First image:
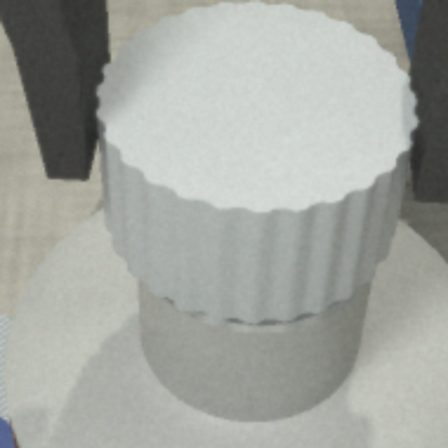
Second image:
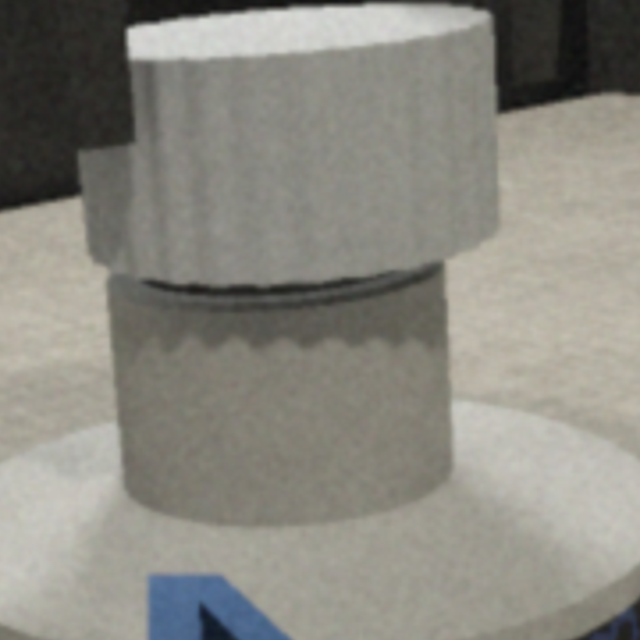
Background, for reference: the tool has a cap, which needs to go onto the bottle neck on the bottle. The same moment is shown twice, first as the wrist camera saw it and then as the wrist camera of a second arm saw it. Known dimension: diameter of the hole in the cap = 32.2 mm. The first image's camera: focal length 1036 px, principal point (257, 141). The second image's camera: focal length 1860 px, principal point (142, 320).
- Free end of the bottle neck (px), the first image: (257, 230)
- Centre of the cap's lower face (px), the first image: (251, 205)
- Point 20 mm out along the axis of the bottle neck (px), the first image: (265, 113)
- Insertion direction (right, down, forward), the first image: [-0.05, 0.73, 0.68]
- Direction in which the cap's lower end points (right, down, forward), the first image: [-0.05, 0.73, 0.68]
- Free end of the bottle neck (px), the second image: (273, 262)
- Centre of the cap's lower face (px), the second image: (291, 236)
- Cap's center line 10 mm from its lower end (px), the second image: (284, 125)
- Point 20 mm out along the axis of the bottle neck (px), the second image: (258, 41)
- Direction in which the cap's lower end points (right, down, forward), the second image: [0.08, 0.97, 0.25]
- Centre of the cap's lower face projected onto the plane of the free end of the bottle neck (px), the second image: (293, 263)
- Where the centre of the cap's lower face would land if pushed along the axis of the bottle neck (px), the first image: (250, 219)
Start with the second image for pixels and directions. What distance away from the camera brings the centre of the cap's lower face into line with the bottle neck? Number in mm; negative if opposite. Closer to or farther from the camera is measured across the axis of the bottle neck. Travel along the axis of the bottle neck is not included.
1.2
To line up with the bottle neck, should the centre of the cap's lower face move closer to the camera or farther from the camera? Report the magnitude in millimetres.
1.2 mm farther
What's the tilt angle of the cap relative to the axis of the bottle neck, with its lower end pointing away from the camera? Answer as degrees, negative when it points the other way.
0
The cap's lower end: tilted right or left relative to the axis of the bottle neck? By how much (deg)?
0 degrees
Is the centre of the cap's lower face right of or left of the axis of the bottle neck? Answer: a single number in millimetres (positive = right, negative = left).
1.8
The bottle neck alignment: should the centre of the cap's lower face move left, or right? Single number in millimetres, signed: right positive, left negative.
-1.8
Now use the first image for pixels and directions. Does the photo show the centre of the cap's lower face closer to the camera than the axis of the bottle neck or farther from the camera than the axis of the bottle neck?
Farther
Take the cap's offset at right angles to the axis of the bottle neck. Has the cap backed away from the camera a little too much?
Yes
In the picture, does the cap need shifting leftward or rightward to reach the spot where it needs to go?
It needs shifting rightward.
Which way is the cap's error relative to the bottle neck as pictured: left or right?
Left
